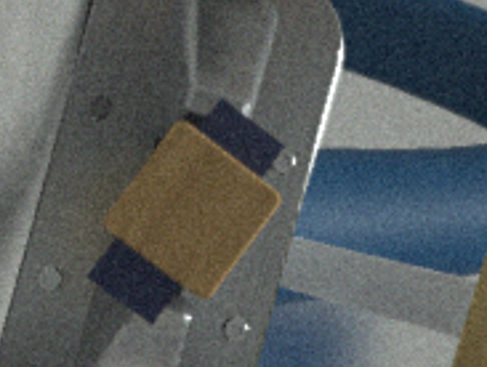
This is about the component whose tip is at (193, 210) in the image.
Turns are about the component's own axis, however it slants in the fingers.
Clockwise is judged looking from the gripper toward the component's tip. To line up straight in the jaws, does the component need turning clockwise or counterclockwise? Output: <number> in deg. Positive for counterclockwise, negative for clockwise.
-21
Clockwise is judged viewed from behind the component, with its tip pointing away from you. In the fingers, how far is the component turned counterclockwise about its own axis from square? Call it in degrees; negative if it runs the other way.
21
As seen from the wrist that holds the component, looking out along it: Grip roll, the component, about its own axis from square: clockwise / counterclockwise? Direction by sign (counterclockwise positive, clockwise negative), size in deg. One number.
21
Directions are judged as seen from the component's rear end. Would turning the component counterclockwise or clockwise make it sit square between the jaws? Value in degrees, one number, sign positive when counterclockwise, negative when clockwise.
-21
